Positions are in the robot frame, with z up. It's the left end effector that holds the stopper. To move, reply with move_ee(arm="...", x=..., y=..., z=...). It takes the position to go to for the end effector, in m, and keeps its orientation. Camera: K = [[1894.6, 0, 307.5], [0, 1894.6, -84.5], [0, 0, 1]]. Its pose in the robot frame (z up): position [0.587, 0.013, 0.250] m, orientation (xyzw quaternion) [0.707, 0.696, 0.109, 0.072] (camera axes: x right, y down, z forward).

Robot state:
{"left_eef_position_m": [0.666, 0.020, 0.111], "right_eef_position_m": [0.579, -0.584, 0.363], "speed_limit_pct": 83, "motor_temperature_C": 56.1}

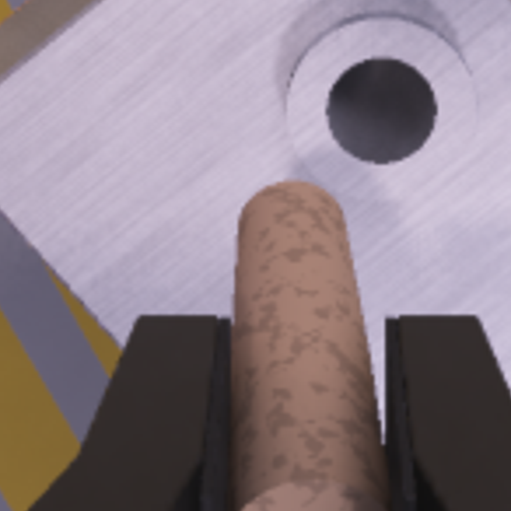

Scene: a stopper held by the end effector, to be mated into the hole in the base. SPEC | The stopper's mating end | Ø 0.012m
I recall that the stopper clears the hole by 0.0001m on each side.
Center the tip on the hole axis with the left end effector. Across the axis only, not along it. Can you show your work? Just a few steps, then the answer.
Now at [0.666, 0.020, 0.111]
Move by [-0.002, 0.010, 0.000]
x: 0.666 - 0.002 = 0.664
y: 0.020 + 0.010 = 0.030
z: 0.111 + 0.000 = 0.111
So: move_ee(arm="left", x=0.664, y=0.030, z=0.111)
